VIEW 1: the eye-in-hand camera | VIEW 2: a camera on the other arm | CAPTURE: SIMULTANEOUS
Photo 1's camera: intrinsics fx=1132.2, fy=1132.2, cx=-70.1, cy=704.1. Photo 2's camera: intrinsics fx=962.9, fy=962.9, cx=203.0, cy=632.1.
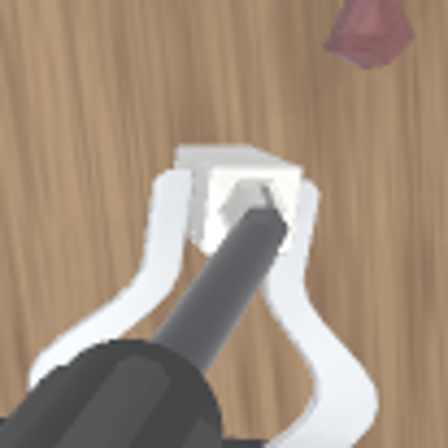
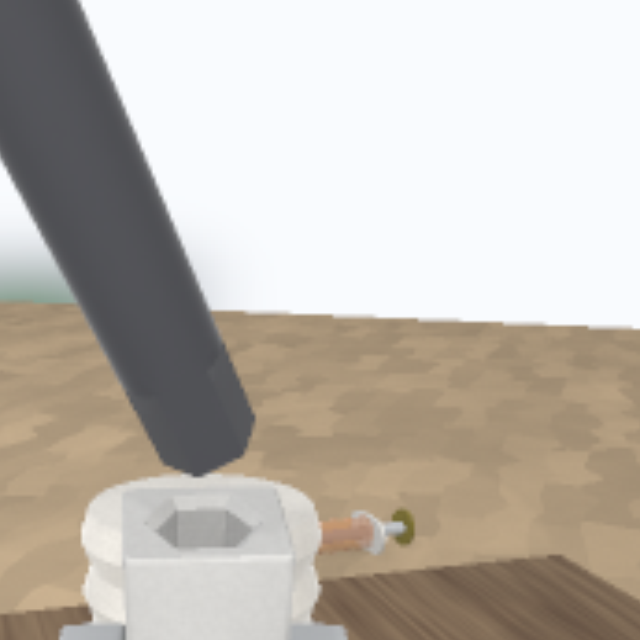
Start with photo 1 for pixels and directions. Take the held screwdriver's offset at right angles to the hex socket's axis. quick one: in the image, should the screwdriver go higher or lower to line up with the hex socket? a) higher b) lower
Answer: a

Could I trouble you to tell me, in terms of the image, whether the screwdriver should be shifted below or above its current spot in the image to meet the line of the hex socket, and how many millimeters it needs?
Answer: Above, 2 mm

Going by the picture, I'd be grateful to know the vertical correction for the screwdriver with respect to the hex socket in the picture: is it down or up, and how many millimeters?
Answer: Up, 2 mm

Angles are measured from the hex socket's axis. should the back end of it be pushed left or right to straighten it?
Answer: right

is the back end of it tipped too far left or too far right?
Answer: left

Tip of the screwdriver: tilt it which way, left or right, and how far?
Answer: 23° to the left

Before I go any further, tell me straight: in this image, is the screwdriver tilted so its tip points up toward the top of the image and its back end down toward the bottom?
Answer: Yes

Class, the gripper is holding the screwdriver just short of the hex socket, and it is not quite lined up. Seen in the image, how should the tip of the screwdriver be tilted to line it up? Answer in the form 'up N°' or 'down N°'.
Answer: down 11°

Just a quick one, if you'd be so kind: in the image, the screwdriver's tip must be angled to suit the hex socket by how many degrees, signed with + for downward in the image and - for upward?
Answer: +11°

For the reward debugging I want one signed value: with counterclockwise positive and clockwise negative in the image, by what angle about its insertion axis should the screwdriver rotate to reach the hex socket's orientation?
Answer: -8°

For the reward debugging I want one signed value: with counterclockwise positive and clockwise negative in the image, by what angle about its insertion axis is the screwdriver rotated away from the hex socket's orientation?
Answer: 8°

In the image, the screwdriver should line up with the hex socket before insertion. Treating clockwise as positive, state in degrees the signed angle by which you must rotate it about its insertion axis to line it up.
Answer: +8°
